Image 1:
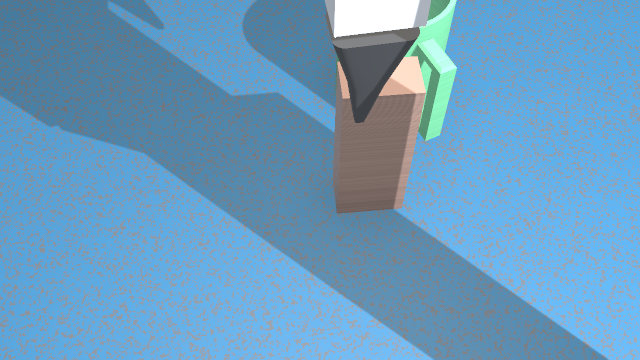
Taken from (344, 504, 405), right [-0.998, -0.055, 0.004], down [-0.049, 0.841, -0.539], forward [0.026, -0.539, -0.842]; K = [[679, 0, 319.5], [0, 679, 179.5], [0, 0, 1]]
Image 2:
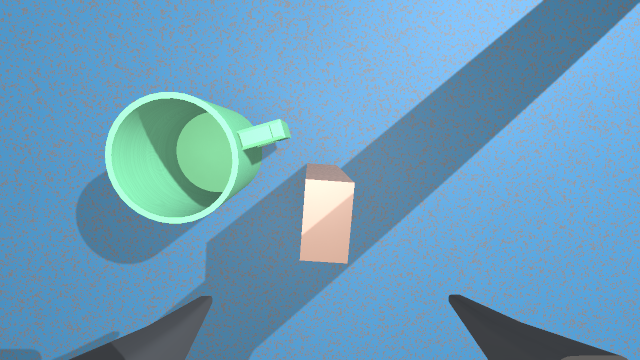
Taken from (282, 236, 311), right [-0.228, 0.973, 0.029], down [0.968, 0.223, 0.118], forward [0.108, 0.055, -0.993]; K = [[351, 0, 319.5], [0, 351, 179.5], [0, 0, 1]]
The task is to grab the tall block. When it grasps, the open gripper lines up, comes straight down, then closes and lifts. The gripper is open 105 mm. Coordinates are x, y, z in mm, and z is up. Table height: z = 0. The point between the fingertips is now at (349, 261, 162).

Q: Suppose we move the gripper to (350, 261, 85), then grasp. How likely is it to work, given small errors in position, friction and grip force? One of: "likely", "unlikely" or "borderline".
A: borderline

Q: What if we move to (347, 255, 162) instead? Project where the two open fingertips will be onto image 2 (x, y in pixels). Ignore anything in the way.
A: (199, 294) and (436, 292)

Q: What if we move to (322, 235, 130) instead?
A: (188, 213) and (389, 213)

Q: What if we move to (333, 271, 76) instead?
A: (265, 223) and (418, 223)

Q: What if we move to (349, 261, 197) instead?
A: (184, 346) and (487, 343)
